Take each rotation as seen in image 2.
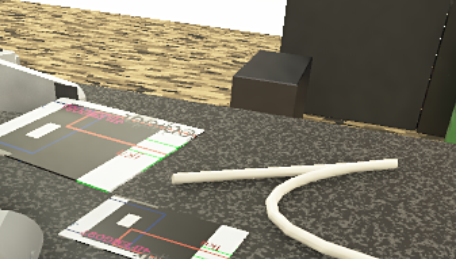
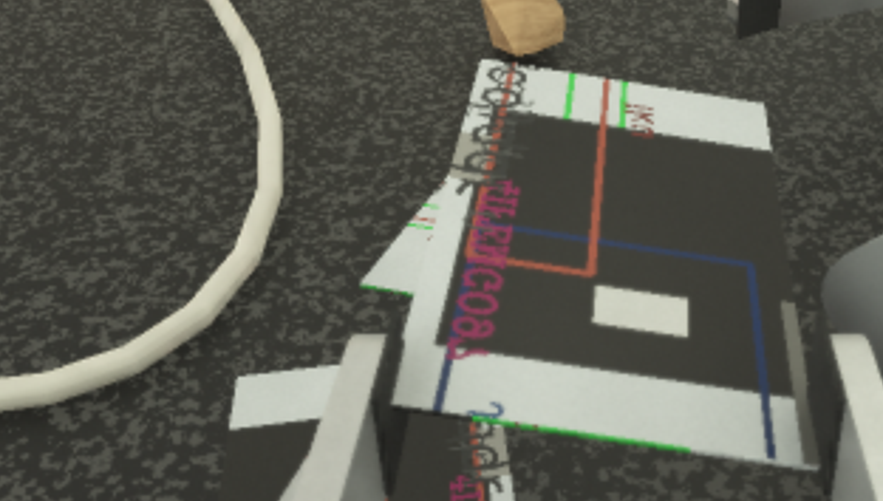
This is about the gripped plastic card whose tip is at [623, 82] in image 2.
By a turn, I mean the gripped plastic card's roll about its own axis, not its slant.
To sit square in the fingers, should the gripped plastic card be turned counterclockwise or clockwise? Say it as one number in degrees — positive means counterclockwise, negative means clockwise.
9.2
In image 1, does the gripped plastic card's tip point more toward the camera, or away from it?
toward
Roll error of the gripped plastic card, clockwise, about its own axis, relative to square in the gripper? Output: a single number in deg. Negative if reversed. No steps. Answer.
9.2
